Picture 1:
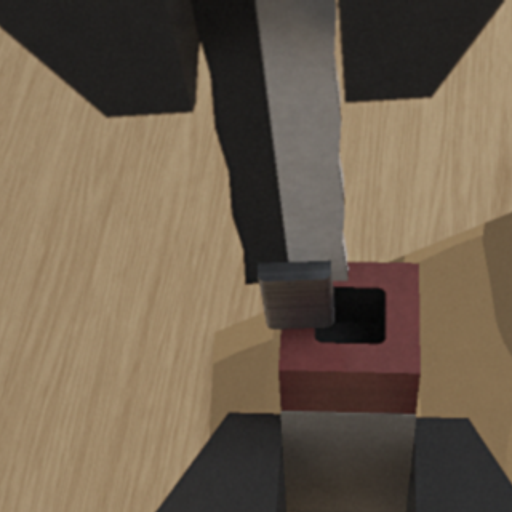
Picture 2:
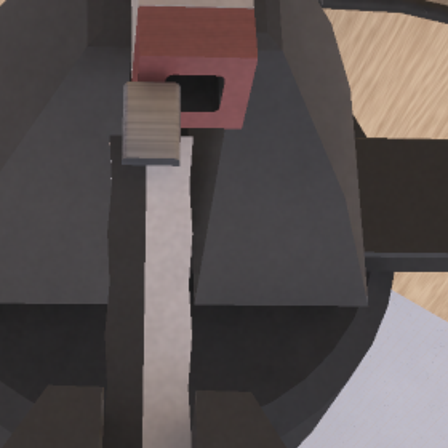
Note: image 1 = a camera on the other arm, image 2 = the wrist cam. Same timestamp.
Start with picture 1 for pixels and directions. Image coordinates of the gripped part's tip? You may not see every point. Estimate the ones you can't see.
[299, 300]

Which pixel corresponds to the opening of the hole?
[350, 314]

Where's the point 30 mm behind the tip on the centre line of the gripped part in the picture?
[270, 50]

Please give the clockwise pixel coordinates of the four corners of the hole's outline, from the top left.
[316, 285], [386, 287], [386, 344], [313, 343]

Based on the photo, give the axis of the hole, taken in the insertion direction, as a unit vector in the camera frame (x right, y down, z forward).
[-0.01, 0.56, 0.83]

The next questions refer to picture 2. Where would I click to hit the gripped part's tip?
[151, 95]

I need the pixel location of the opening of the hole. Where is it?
[193, 93]

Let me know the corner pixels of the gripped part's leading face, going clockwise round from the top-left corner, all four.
[123, 80], [181, 81], [178, 109], [123, 107]

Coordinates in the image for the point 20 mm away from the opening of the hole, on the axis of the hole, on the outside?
[202, 274]

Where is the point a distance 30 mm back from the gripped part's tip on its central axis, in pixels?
[147, 396]

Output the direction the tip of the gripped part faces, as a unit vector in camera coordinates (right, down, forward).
[0.01, -0.97, 0.26]

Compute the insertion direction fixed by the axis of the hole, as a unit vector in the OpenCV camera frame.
[-0.03, -0.91, 0.40]

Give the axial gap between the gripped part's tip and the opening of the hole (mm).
0.8 mm

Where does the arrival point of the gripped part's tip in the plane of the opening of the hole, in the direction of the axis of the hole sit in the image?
[151, 88]

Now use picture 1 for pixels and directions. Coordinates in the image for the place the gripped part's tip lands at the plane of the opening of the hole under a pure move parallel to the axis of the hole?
[300, 306]

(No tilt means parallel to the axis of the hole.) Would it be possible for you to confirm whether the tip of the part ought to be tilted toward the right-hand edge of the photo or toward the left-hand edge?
It ought to be tilted toward the left-hand edge.

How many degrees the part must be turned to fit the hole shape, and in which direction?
3.1° clockwise

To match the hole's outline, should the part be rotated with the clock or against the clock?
with

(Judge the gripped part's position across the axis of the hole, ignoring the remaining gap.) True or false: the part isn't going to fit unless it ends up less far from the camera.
True

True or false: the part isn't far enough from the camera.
False

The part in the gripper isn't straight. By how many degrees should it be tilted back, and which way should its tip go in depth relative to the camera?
9.0°, tip toward the camera
